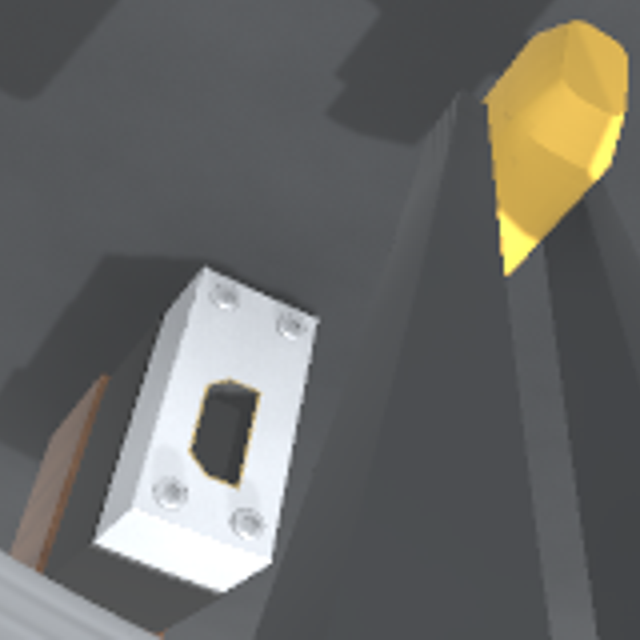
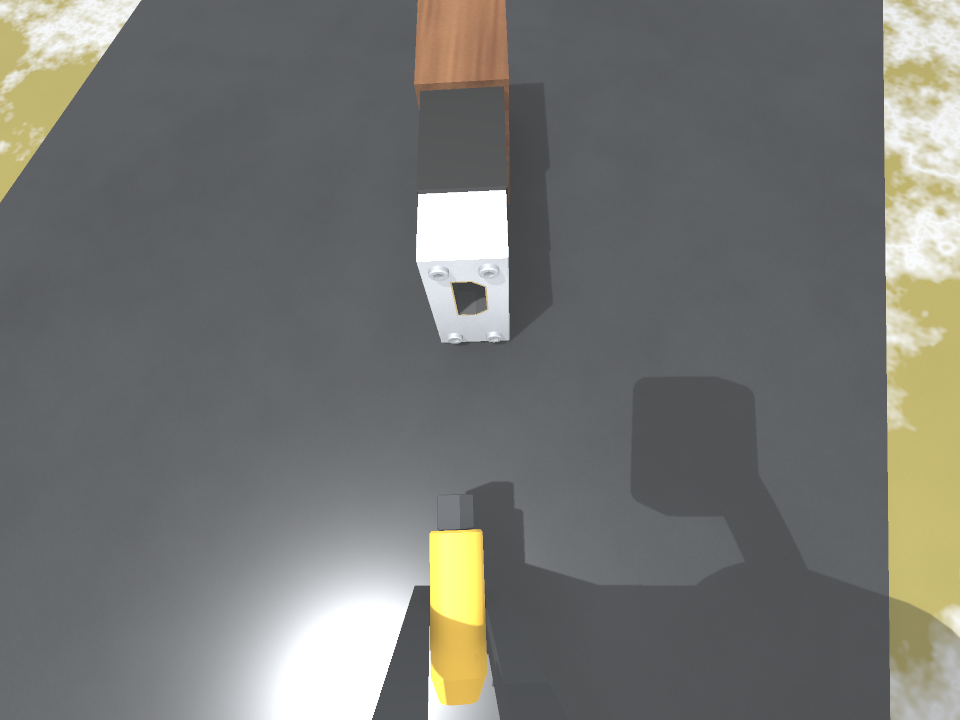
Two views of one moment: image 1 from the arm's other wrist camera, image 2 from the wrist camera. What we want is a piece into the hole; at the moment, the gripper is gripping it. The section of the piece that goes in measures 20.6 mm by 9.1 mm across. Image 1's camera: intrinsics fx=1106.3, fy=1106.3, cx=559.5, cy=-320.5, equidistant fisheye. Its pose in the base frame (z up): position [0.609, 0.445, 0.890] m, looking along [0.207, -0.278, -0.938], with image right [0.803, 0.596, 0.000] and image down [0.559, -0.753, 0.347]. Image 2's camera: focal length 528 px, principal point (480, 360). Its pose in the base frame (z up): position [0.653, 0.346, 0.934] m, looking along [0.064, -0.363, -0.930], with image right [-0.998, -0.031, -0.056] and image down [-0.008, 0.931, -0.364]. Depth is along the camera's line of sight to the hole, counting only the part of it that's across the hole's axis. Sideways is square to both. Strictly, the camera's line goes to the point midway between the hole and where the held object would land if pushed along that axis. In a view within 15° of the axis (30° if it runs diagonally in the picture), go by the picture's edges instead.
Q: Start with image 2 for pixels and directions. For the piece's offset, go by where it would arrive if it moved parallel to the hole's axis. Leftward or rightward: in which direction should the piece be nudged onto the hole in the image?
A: Rightward

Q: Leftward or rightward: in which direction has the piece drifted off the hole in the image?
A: Leftward

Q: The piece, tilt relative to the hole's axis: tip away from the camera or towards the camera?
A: towards

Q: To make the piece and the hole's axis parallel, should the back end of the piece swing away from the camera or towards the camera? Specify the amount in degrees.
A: towards, 4°

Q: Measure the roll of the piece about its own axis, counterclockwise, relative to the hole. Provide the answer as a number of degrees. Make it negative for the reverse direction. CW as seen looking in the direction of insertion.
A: -8

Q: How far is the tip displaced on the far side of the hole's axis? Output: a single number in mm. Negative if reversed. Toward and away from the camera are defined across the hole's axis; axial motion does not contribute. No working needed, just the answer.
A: 3.0

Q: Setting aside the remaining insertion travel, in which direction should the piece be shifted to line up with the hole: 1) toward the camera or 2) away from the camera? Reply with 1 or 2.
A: 1
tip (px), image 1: (412, 279)
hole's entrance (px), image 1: (224, 428)
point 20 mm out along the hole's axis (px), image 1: (269, 386)
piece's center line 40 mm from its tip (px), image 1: (565, 102)
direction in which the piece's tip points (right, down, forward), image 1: [-0.54, 0.81, 0.22]
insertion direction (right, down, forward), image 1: [-0.56, 0.78, 0.29]
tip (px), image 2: (454, 496)
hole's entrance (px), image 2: (470, 299)
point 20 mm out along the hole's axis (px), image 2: (471, 359)
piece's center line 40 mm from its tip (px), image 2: (457, 661)
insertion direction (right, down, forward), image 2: [-0.01, -0.93, 0.37]
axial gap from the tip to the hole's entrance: 58.7 mm
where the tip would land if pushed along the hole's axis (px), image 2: (455, 303)
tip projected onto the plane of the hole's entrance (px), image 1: (252, 427)
